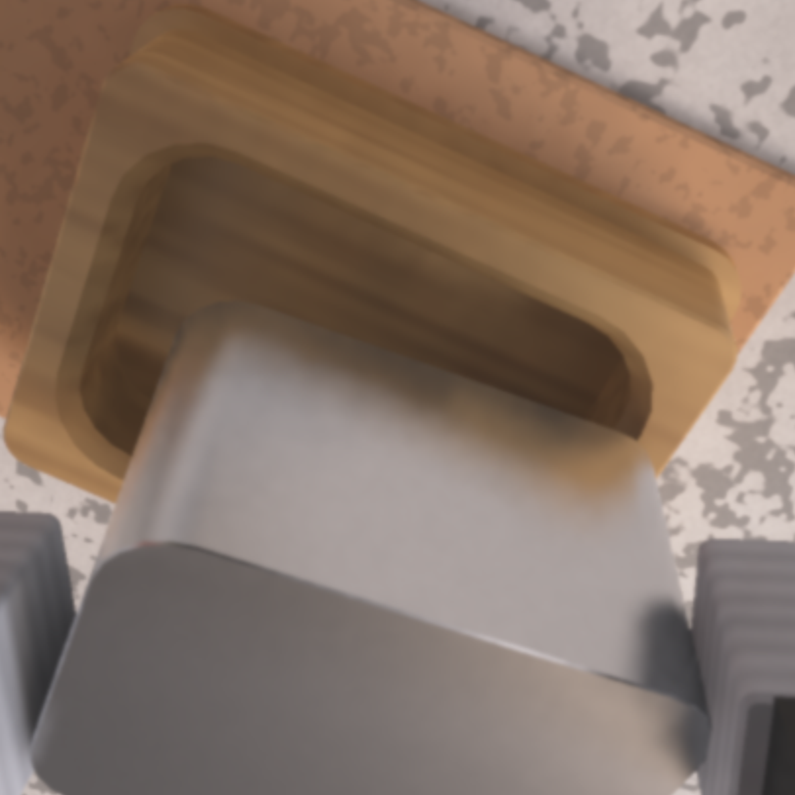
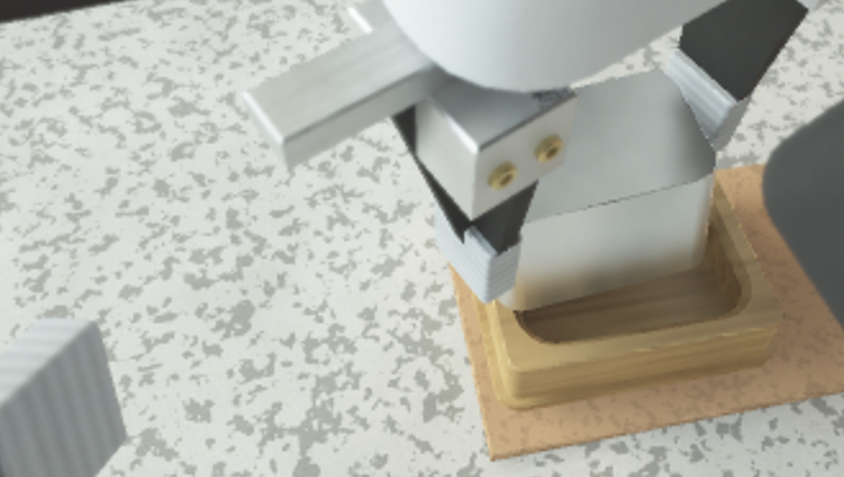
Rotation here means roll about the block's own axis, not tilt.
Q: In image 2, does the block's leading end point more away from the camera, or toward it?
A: Away

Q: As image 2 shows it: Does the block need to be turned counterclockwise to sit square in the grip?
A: Yes

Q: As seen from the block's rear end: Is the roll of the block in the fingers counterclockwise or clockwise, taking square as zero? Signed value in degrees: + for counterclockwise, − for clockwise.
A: -25
